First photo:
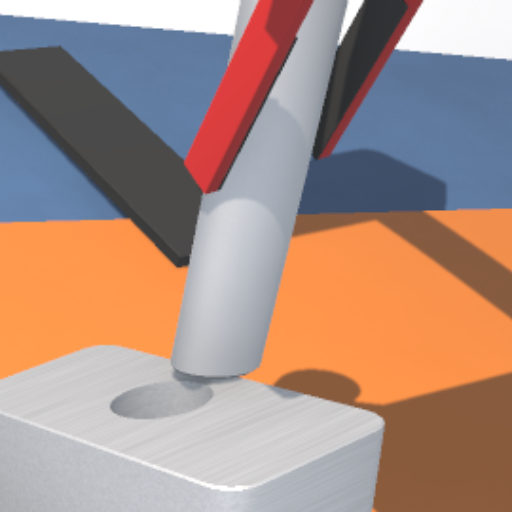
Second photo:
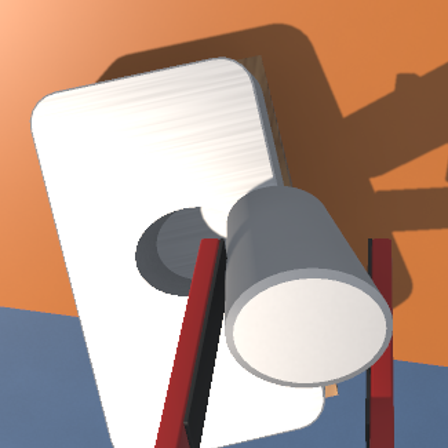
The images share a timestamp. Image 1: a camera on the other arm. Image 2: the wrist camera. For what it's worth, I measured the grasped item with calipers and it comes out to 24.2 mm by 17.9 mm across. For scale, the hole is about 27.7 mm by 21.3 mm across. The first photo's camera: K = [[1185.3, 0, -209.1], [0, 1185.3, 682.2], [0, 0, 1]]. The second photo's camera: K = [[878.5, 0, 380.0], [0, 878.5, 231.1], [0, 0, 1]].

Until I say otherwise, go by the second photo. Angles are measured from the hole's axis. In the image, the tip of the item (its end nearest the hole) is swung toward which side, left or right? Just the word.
left

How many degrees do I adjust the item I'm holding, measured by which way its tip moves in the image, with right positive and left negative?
5.9°

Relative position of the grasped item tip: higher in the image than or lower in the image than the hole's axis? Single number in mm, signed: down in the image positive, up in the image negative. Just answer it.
-7.2

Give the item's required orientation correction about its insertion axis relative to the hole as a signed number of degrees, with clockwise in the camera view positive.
-12.4°

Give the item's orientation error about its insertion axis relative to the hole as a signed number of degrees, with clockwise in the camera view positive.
12.4°

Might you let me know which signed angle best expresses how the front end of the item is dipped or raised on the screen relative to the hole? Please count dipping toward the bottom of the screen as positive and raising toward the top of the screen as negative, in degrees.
-5.6°

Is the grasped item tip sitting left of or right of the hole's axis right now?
Right

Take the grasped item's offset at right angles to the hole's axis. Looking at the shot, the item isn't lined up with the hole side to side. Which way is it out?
Right
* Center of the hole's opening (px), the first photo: (161, 399)
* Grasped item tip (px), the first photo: (214, 366)
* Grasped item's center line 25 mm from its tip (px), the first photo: (236, 267)
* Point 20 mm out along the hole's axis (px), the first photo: (164, 319)
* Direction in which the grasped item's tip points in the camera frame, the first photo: [0.00, 0.81, 0.59]
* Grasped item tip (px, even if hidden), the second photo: (278, 222)
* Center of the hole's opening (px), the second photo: (192, 251)
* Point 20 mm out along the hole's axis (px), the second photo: (179, 262)
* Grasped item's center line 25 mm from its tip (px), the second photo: (284, 243)
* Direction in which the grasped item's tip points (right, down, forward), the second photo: [-0.17, -0.19, 0.97]
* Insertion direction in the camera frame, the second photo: [-0.06, -0.09, 0.99]
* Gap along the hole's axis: 1.5 mm
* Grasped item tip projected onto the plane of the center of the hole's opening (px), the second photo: (278, 221)
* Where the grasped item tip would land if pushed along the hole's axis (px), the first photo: (214, 372)

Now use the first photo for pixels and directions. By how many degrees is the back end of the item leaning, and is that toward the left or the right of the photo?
8.1°, toward the right.

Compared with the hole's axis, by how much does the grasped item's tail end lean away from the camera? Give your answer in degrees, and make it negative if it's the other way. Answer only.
-1.0
